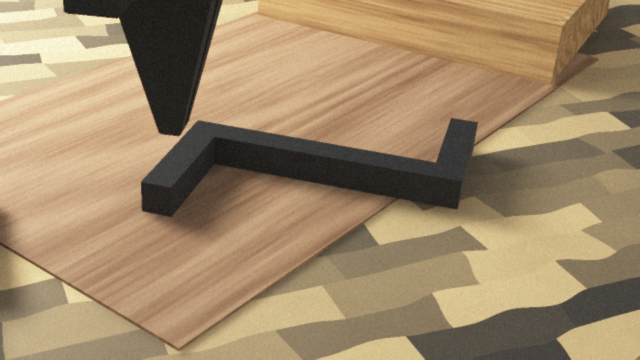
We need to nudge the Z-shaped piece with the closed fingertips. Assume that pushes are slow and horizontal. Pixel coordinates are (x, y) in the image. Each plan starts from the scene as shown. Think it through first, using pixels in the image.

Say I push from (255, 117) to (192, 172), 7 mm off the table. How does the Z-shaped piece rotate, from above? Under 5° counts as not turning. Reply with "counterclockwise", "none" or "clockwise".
Center of mass: (323, 163)
Looking along the push, its line passes 59 mm right of the center of mass.
Pushing on the right turns it counterclockwise.
Answer: counterclockwise

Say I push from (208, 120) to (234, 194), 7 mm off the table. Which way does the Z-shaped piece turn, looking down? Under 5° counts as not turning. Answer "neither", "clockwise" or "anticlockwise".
Center of mass: (323, 163)
Looking along the push, its line passes 54 mm right of the center of mass.
Pushing on the right turns it counterclockwise.
Answer: anticlockwise

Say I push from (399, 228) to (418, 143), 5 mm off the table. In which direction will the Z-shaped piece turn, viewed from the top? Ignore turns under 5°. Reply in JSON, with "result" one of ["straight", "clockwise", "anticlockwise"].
Center of mass: (323, 163)
Looking along the push, its line passes 49 mm right of the center of mass.
Pushing on the right turns it counterclockwise.
Answer: {"result": "anticlockwise"}

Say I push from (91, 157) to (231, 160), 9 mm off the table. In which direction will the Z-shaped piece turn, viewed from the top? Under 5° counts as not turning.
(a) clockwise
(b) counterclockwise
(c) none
Center of mass: (323, 163)
The line of the push goes through the center of mass.
That leaves almost no lever to turn it.
Answer: c

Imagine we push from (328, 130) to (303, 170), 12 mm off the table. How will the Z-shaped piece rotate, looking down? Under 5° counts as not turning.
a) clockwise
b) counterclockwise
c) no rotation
Center of mass: (323, 163)
Looking along the push, its line passes 6 mm right of the center of mass.
Pushing on the right turns it counterclockwise.
Answer: b

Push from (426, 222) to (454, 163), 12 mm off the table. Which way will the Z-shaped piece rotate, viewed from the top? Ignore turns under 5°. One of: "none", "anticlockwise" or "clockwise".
Center of mass: (323, 163)
Looking along the push, its line passes 68 mm right of the center of mass.
Pushing on the right turns it counterclockwise.
Answer: anticlockwise

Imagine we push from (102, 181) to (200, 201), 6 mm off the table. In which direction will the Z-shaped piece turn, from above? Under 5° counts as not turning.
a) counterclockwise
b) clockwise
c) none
Center of mass: (323, 163)
Looking along the push, its line passes 59 mm right of the center of mass.
Pushing on the right turns it counterclockwise.
Answer: a
